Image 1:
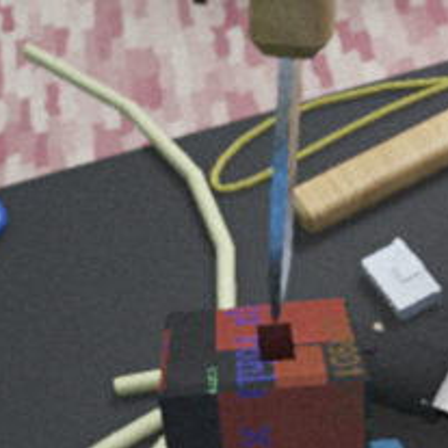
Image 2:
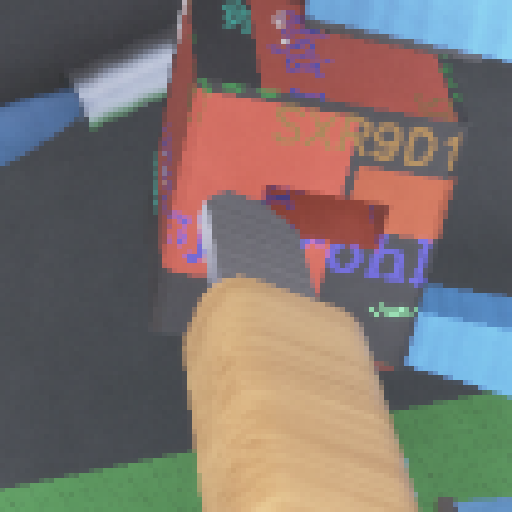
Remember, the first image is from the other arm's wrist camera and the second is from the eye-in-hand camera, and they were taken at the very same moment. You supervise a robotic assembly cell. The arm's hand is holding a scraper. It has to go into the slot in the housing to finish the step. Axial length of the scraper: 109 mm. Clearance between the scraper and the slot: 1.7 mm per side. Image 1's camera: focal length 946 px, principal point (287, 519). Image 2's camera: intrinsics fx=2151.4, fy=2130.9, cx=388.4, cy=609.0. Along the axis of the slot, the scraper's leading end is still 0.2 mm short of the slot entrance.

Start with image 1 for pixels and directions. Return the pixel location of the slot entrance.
(275, 341)
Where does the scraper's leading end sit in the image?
(276, 317)
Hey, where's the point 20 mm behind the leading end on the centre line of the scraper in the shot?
(283, 193)
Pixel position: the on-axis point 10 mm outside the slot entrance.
(271, 280)
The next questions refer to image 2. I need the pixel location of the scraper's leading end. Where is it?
(243, 200)
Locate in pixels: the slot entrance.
(323, 217)
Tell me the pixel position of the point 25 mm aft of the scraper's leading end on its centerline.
(261, 282)
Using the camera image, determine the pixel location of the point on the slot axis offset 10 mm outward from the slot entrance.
(330, 259)
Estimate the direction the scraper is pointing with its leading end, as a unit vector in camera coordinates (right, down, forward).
[-0.13, -0.49, 0.86]
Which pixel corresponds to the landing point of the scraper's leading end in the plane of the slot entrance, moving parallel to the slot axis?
(243, 199)
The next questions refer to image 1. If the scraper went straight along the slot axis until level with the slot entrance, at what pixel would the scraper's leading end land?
(276, 318)
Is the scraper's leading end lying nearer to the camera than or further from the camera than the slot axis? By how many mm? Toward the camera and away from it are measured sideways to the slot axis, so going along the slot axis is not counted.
9 mm further
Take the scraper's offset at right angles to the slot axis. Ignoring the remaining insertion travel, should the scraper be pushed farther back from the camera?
No.
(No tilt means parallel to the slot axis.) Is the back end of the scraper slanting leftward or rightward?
It slants rightward.
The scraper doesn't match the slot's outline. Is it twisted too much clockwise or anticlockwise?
clockwise
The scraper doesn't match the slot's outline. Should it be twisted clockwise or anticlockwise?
anticlockwise
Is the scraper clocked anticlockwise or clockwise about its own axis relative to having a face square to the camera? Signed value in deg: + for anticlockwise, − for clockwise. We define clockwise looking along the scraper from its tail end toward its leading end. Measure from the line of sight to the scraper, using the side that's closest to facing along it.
-7
